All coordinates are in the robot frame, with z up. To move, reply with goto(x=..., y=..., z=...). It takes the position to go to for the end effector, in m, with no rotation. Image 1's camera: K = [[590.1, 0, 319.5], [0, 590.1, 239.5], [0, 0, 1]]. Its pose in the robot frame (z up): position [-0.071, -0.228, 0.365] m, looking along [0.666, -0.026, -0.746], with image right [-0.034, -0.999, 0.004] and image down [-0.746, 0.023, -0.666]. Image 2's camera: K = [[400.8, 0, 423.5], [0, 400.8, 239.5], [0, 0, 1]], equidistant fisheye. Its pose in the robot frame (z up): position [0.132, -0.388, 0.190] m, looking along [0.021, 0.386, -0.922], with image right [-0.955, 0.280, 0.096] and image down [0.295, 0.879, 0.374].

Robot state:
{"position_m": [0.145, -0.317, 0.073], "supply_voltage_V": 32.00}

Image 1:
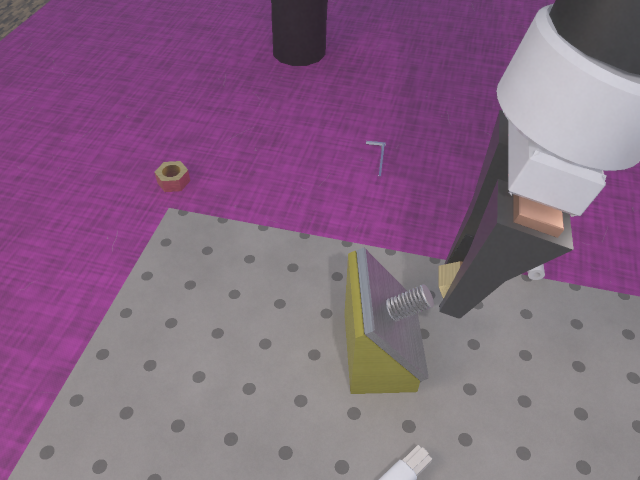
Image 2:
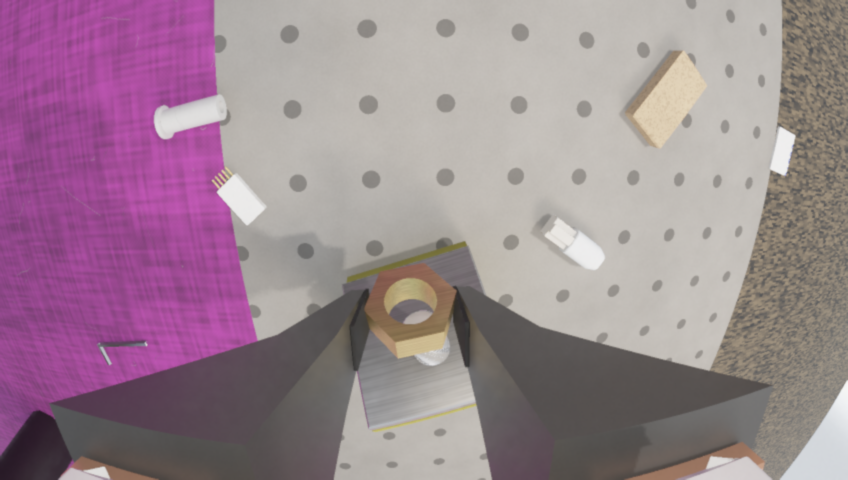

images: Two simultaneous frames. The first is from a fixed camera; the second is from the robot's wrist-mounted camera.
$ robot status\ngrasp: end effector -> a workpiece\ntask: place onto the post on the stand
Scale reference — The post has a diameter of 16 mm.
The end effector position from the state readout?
[0.145, -0.317, 0.073]

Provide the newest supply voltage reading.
32.00 V
